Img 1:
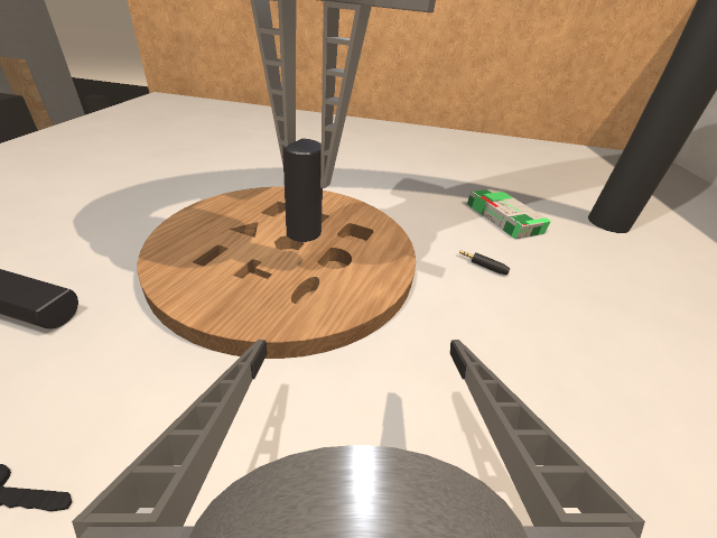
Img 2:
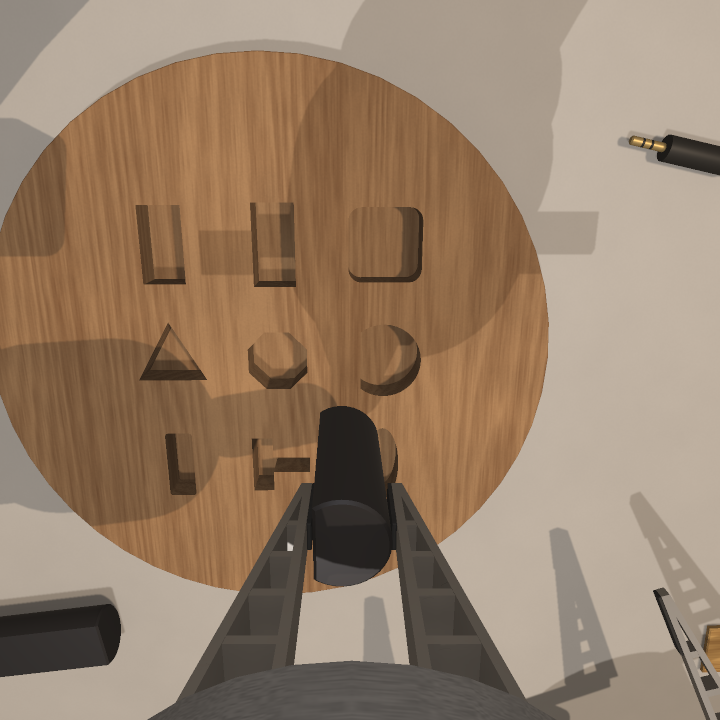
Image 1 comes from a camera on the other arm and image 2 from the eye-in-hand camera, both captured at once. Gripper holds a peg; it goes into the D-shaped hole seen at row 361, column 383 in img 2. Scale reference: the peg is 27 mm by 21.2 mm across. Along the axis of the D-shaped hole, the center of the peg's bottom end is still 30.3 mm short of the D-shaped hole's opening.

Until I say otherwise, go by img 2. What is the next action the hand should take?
Shift the peg 18.4 mm to the right and 19.7 mm toward the viewer. Then slide it straight in.
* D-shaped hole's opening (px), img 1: (333, 257)
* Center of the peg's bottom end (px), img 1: (303, 232)
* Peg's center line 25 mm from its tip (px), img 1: (303, 202)
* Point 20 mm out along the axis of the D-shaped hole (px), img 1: (335, 237)
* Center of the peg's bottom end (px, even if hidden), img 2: (341, 438)
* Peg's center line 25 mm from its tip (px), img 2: (341, 471)
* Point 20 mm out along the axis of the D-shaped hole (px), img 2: (386, 376)
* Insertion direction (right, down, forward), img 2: [-0.01, -0.29, 0.96]
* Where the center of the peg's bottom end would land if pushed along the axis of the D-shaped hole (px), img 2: (342, 409)
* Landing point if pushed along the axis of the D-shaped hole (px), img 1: (303, 264)

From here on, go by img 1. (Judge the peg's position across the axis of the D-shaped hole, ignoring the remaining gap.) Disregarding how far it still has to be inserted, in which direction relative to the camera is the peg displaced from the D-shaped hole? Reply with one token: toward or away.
toward

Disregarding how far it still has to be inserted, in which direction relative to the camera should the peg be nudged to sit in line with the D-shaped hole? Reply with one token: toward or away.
away

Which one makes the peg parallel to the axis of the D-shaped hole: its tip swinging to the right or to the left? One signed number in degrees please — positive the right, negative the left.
0

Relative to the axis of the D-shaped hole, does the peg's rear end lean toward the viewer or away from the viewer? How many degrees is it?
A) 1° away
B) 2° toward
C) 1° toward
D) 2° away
B

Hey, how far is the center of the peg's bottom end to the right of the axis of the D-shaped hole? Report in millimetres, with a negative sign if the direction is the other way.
-24.6

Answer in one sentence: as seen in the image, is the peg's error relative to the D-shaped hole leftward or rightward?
Its error is leftward.
